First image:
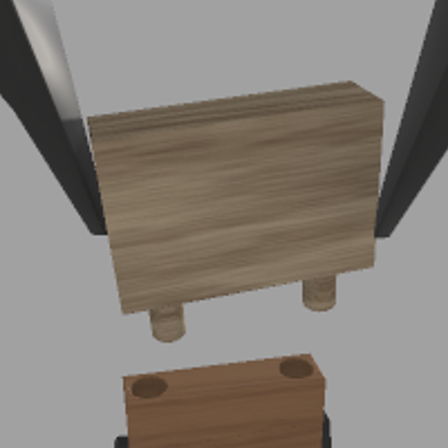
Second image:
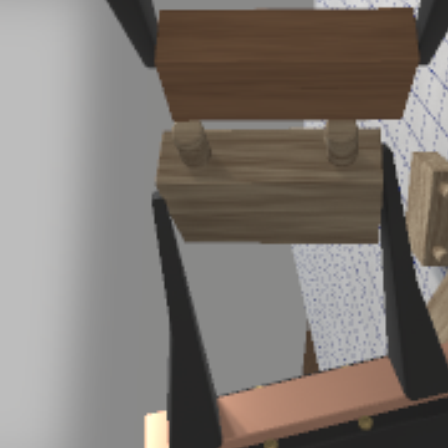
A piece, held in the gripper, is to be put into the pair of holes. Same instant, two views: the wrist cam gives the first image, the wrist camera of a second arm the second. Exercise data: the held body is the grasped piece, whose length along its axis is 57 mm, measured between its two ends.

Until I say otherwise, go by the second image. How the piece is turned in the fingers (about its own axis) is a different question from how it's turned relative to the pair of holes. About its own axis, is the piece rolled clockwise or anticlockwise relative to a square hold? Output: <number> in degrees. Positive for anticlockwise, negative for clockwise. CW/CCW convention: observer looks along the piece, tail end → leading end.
15.2
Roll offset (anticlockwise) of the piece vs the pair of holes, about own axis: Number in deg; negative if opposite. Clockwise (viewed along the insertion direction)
2.0
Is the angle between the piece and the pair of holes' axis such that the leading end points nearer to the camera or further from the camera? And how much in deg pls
5.1° further
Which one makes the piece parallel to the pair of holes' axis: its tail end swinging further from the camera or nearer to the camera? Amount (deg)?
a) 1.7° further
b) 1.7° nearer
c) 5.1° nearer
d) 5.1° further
d
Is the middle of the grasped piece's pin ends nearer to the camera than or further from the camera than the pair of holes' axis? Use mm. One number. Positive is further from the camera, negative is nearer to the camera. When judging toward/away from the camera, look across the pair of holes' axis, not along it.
0.8
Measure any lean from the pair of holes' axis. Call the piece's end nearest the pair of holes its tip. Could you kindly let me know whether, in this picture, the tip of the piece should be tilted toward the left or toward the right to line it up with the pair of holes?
The tip should be tilted toward the right.
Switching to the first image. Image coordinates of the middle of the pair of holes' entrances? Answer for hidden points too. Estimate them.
(223, 377)
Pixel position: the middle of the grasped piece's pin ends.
(245, 318)
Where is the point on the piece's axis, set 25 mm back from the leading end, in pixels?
(241, 236)
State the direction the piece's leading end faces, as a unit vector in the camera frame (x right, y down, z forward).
[0.07, 0.86, 0.51]
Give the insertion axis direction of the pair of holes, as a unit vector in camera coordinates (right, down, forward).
[0.01, 0.90, 0.43]
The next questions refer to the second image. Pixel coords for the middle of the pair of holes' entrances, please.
(286, 97)
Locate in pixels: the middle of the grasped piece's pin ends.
(263, 128)
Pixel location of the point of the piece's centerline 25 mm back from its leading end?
(272, 173)
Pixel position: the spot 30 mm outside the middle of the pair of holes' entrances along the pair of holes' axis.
(287, 150)
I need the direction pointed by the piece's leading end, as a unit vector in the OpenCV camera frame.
[-0.10, -0.54, -0.84]
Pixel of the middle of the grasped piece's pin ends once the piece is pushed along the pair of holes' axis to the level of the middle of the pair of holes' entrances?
(260, 95)
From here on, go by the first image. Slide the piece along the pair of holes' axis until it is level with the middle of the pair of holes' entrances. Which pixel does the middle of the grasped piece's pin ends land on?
(245, 373)
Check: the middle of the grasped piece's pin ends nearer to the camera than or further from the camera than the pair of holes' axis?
further
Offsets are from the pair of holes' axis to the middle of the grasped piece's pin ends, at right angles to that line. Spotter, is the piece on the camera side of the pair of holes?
No
